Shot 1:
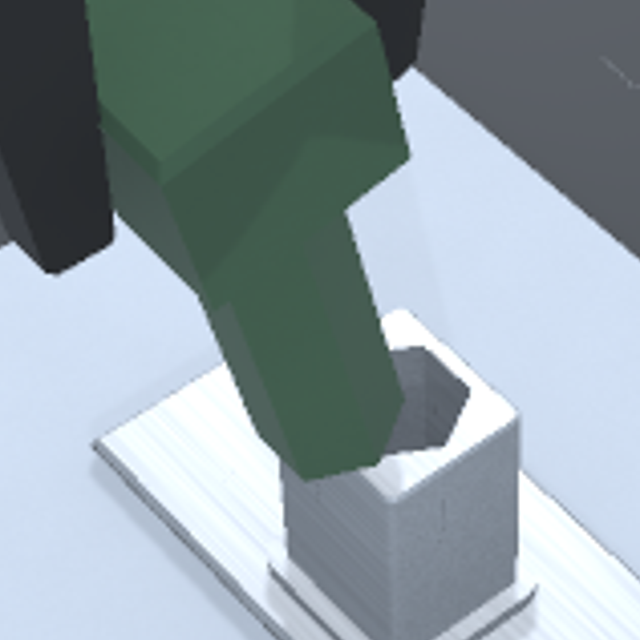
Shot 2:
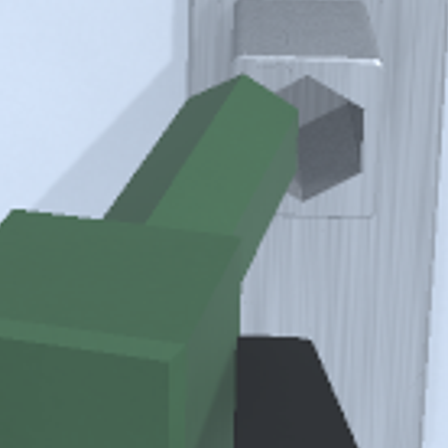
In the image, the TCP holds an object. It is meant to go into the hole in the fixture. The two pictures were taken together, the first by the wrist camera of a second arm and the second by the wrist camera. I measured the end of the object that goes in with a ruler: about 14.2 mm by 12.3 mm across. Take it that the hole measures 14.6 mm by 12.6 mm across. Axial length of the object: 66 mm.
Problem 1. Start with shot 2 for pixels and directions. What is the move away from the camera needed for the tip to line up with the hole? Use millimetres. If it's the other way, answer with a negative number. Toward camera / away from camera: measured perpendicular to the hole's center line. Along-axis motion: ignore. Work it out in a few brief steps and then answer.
Shot 2: tip at (243,131), hole at (305,139)
Shot 1: tip at (332,420), hole at (396,400)
Let g be the gap along the axis, d the offset away from shot 2's camera, and s the offset to the right in shot 2
s ≈ -6.7 mm
In shot 2 it looks -1.5 mm out along the axis: 0.31 g + 0.95 d + 0.05 s = -1.5
In shot 1 it looks -1.6 mm out along the axis: 0.62 g - 0.58 d + 0.53 s = -1.6
Solving: g = 1.5 mm, d = -1.7 mm
=> 1.7
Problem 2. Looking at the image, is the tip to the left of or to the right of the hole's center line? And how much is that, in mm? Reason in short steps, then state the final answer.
Tip at (243,131), hole at (305,139)
Gap along the axis ≈ 1.5 mm
Pushed straight in, it lands at (243,127)
Its miss has a component of 60.6 px to the left
Scale that way ≈ 9.1 px/mm
Offset = 60.6 / 9.1 = 6.7 mm
=> left, 6.7 mm
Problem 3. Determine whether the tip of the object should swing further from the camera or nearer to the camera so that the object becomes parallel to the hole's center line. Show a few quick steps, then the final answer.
Tip at (243,131)
50 mm back along its center line: (113,349)
If it were straight, that would be at (244,322)
The difference has a component of 28.2 px further from the camera
At about 11.36 px/mm, that's 28.2 / 11.36 = 2.5 mm
Its tail end leans asin(2.5 / 50) = 3° that way, so its tip points nearer to the camera
=> further
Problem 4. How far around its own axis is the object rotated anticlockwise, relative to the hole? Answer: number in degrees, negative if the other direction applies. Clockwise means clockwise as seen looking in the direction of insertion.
0
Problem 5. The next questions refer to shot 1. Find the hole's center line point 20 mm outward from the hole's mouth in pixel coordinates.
(391,262)
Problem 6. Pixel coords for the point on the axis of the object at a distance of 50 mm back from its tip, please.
(226,134)
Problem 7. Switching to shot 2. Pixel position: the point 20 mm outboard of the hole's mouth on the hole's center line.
(312,202)
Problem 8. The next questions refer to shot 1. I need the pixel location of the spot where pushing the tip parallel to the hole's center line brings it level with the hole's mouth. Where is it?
(332,430)
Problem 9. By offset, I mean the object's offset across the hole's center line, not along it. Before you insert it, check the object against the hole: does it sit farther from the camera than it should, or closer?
Closer
